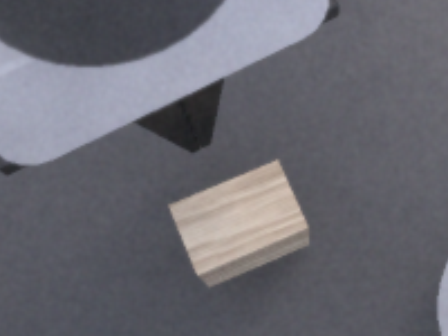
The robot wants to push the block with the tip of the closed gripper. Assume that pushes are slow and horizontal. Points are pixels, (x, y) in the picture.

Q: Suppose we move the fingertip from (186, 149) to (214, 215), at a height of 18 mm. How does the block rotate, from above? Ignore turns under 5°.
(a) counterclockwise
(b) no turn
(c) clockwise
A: a
